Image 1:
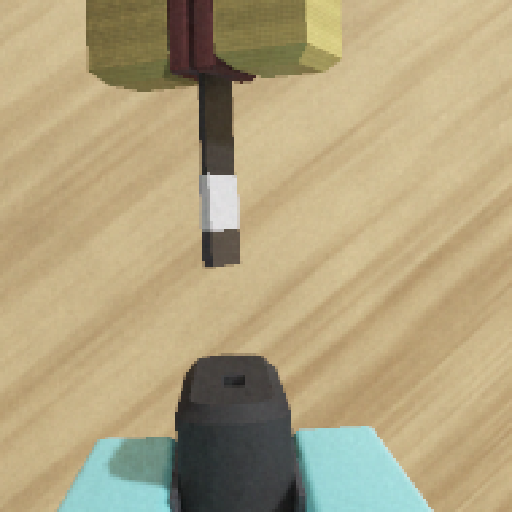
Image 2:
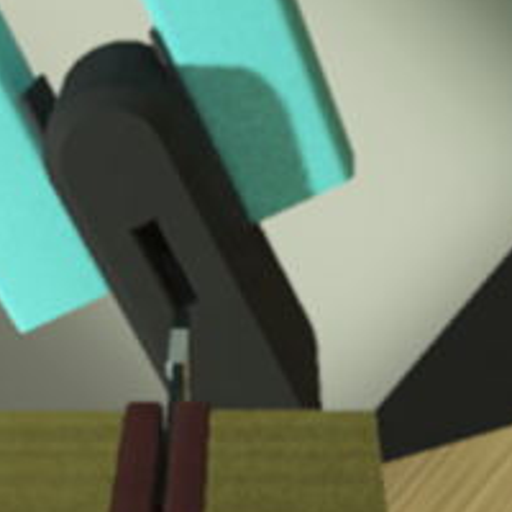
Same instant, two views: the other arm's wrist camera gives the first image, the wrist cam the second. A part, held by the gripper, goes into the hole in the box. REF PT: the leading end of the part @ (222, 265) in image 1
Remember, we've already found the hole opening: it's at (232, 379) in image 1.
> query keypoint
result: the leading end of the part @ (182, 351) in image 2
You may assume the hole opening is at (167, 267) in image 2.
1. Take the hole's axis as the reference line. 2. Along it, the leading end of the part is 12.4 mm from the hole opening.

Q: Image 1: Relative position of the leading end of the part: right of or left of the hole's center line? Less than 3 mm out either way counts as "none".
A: none

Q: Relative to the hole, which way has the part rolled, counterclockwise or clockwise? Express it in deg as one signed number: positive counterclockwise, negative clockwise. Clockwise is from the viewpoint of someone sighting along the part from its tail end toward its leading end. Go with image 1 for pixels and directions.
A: -26

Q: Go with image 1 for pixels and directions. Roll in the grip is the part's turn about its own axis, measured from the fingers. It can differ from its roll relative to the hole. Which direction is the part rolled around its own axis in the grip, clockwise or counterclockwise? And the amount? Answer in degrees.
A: 0°

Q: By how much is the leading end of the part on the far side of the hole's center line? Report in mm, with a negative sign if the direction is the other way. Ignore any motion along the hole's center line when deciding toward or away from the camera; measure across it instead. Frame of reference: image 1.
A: 2.6

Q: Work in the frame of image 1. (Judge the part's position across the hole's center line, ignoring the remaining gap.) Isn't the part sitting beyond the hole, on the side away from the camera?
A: Yes
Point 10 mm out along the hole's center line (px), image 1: (228, 288)
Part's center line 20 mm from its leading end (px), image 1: (215, 86)
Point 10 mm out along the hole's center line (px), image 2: (161, 314)
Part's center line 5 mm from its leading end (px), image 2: (180, 378)
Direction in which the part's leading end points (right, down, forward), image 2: [0.00, -0.43, 0.90]
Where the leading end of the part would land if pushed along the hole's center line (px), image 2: (188, 290)
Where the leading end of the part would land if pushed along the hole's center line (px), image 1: (227, 376)

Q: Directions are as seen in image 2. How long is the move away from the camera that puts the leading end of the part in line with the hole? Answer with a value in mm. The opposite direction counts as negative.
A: -1.8

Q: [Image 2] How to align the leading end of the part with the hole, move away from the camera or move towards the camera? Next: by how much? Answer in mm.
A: Towards, 1.8 mm
